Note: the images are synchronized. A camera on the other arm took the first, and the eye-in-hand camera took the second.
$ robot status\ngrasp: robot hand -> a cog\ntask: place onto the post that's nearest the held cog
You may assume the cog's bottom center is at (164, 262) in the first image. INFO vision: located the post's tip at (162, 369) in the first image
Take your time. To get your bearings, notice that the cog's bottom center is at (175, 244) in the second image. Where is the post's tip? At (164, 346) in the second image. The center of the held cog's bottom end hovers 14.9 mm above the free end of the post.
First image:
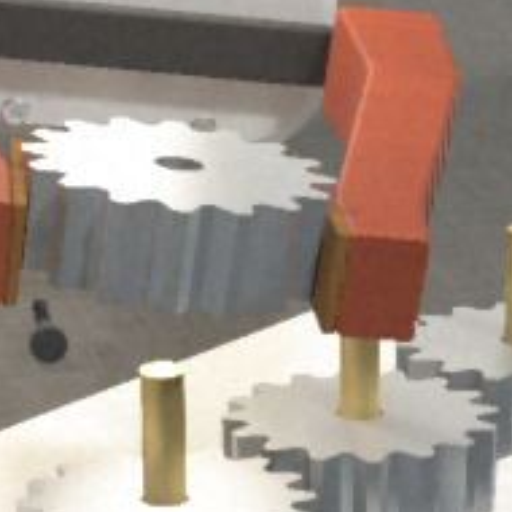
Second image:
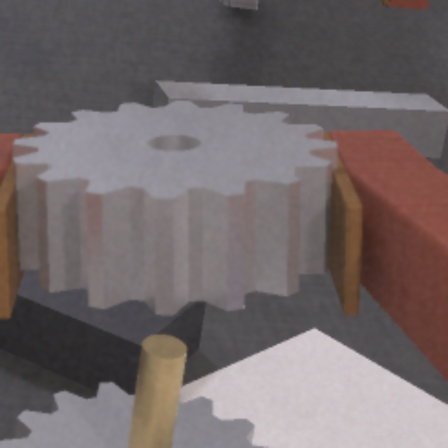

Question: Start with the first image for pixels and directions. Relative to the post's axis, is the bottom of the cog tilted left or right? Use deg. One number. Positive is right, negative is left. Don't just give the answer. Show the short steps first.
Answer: Bottom at (164, 262)
10 mm back along its center line: (174, 190)
If it were straight, that would be at (163, 189)
The difference has a component of 11.2 px right
At about 7.69 px/mm, that's 11.2 / 7.69 = 1.5 mm
Its tail end leans asin(1.5 / 10) = 9° that way, so its bottom points left
Final answer: -9
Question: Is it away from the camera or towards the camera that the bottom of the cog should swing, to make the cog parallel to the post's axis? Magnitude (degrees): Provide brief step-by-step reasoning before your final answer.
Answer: If it were straight, the cog would be seen about 74° from end-on
It's seen about 72° from end-on
Its tail end leans 74 - 72 = 2° towards the camera, so its bottom points away from the camera
Final answer: towards, 2 degrees
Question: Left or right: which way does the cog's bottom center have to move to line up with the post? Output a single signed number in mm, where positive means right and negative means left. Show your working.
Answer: Bottom at (164, 262), post at (162, 369)
Gap along the axis ≈ 14.9 mm
Pushed straight on, it lands at (166, 369)
Its miss has a component of 4.5 px right
Scale that way ≈ 7.47 px/mm
Offset = 4.5 / 7.47 = 0.6 mm
Final answer: -0.6
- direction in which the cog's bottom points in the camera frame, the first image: [-0.09, 0.91, 0.40]
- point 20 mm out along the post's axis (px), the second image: (185, 208)
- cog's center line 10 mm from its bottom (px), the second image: (174, 170)
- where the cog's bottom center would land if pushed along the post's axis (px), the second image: (160, 345)
